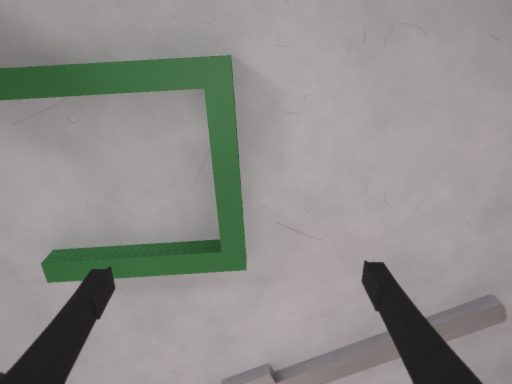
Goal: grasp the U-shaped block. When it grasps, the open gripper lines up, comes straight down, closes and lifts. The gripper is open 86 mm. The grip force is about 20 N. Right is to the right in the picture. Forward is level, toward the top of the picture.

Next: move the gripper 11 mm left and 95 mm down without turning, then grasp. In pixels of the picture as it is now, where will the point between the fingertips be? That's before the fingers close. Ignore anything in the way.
(221, 175)

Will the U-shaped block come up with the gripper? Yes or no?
Yes
